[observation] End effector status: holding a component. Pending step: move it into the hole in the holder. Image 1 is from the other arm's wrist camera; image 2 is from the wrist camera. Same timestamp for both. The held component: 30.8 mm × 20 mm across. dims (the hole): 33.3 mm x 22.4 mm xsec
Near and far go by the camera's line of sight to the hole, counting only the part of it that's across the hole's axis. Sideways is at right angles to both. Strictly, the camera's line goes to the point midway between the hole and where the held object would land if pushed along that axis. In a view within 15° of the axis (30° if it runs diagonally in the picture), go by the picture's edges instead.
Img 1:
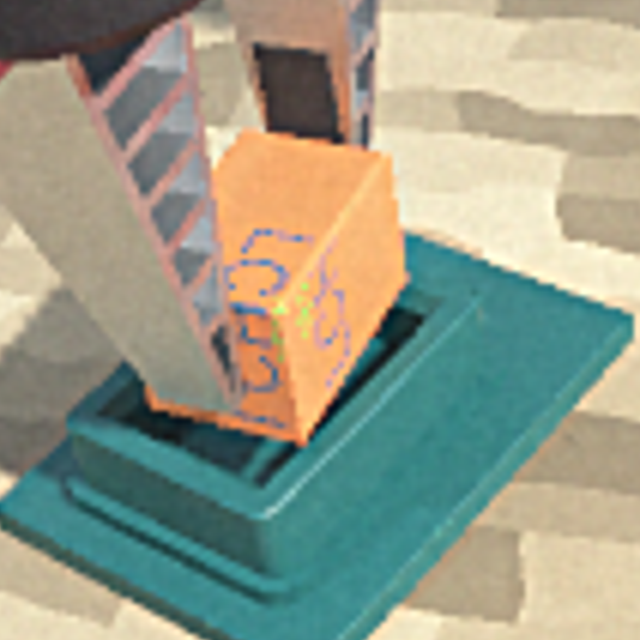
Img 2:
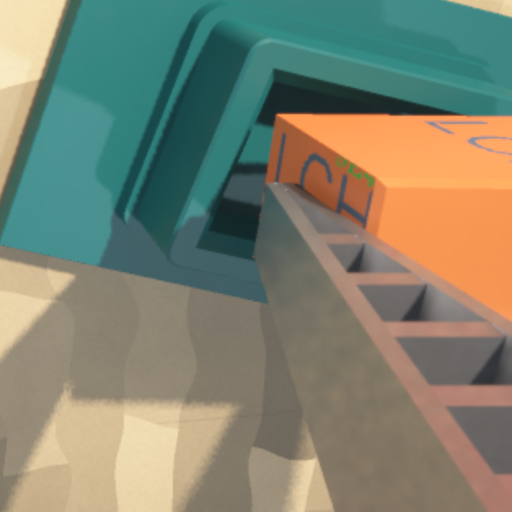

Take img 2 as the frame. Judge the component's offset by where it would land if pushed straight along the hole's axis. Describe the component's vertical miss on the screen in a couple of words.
Too far up
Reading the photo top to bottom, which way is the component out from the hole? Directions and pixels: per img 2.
Toward the top
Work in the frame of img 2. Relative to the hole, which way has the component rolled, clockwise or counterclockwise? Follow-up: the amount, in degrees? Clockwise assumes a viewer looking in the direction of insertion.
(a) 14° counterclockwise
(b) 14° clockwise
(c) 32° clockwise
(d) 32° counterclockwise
a
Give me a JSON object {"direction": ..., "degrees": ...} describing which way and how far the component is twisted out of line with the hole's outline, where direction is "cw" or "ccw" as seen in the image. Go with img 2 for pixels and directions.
{"direction": "ccw", "degrees": 14}
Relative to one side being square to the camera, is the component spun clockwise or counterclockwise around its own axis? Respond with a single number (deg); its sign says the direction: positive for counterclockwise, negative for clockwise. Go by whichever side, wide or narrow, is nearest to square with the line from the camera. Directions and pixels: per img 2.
32
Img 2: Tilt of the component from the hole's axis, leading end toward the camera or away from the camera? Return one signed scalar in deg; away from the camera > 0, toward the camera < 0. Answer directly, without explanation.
3
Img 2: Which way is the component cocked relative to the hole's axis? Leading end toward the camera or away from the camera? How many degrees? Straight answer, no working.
3° away
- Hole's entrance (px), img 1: (272, 356)
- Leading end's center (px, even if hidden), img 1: (282, 346)
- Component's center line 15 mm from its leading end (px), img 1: (265, 250)
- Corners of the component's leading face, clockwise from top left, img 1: (266, 259), (399, 286), (300, 443), (160, 409)
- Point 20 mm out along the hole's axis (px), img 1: (242, 230)
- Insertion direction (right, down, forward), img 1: [0.12, 0.76, 0.64]
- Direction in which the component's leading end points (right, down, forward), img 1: [0.08, 0.78, 0.63]
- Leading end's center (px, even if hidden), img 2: (383, 187)
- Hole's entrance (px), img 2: (364, 192)
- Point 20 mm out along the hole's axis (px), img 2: (488, 279)
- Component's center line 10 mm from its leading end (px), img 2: (440, 223)
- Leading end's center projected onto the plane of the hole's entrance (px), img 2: (370, 178)
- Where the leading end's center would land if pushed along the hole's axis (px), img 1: (286, 361)
